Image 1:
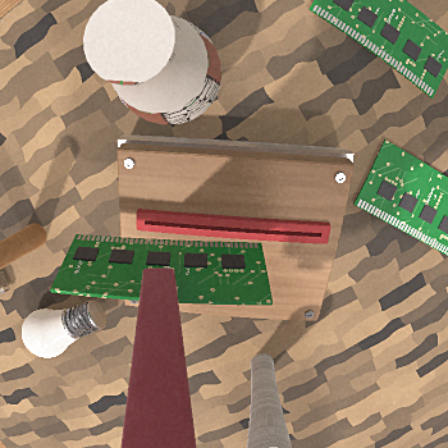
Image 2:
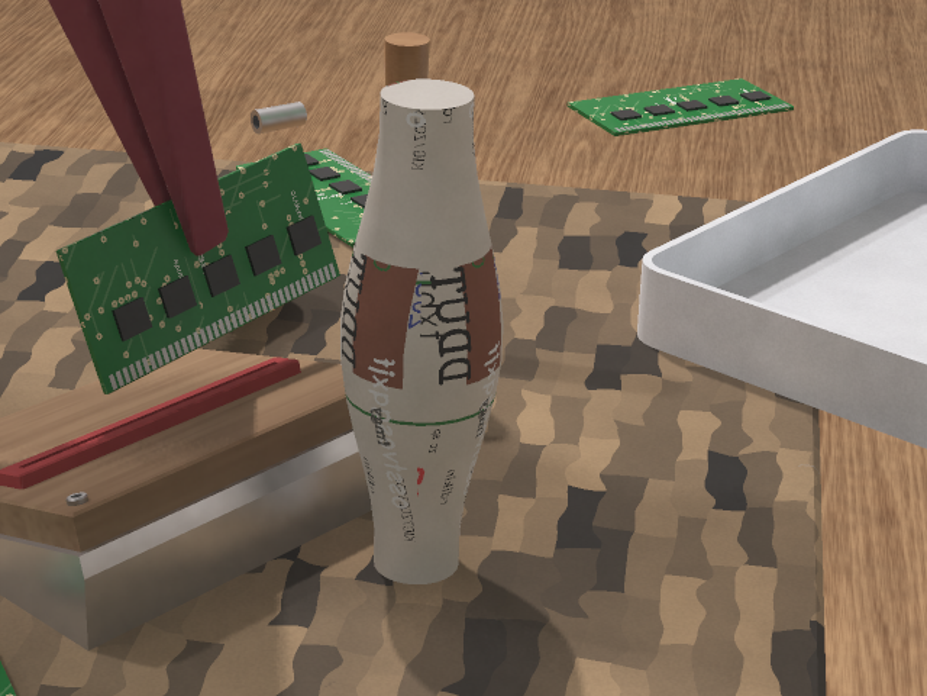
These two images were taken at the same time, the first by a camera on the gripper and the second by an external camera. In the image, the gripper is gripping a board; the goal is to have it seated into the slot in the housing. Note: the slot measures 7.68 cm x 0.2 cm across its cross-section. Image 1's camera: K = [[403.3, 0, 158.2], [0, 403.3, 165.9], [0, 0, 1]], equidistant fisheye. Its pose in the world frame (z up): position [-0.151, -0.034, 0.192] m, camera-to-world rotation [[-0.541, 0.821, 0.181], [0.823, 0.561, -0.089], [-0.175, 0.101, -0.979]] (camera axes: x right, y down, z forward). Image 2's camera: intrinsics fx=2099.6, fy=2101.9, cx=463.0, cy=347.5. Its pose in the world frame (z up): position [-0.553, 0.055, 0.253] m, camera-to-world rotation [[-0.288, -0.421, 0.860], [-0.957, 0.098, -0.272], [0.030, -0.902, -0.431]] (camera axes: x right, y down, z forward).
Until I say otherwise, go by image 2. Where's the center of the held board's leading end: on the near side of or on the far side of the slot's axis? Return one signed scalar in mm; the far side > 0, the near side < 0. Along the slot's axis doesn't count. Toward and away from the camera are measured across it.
16.7

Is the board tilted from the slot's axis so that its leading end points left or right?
right

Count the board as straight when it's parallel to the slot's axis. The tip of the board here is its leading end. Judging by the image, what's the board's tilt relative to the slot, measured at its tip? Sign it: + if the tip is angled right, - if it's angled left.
6°
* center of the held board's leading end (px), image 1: (167, 240)
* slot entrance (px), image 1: (233, 229)
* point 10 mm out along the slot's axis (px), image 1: (232, 242)
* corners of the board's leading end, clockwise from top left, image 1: (79, 234), (257, 242), (256, 245), (80, 237)
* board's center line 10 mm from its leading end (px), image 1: (165, 255)
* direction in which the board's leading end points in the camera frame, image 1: [0.10, -0.42, 0.90]
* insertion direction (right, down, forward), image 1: [0.18, -0.36, 0.92]
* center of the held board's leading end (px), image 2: (227, 332)
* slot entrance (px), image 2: (155, 412)
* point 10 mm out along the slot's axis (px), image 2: (146, 371)
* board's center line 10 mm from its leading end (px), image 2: (215, 293)
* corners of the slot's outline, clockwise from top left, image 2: (22, 465), (270, 363), (275, 364), (28, 466)
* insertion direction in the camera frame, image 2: [0.16, 0.95, 0.26]
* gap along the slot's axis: 11.3 mm
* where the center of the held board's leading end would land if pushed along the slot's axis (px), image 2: (236, 376)
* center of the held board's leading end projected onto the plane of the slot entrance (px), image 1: (171, 227)
